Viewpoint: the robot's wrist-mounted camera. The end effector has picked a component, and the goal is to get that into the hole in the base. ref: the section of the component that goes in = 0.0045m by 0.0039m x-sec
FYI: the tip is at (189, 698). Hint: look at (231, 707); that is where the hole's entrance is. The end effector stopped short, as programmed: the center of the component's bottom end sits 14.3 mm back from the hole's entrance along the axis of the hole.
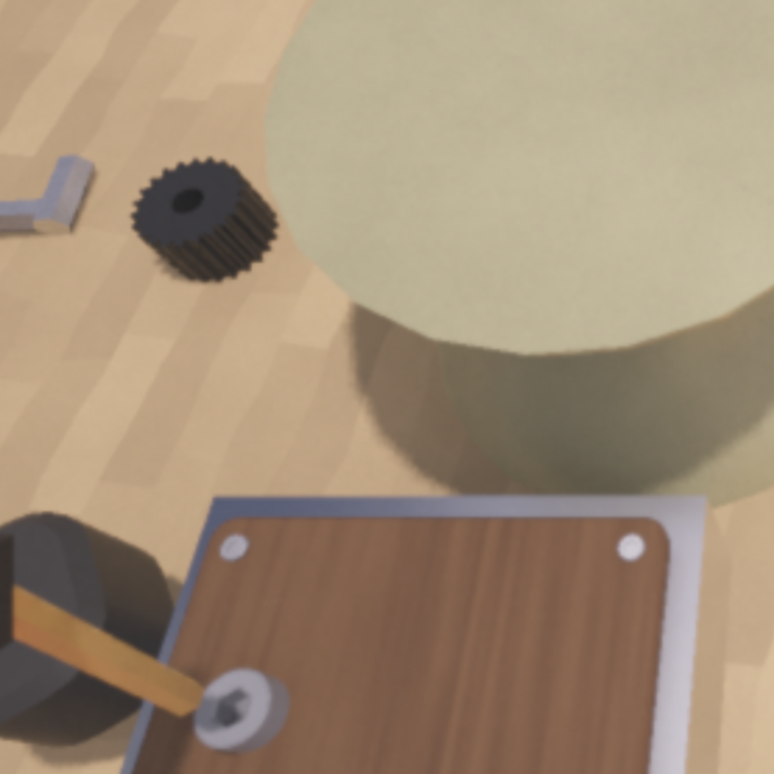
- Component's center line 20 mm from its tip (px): (104, 656)
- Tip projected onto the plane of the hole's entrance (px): (242, 712)
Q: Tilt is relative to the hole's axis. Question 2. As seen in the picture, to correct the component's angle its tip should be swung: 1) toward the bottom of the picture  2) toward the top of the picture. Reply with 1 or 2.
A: 2
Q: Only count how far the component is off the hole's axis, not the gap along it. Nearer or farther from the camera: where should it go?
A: farther
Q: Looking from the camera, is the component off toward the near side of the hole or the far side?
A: Near side
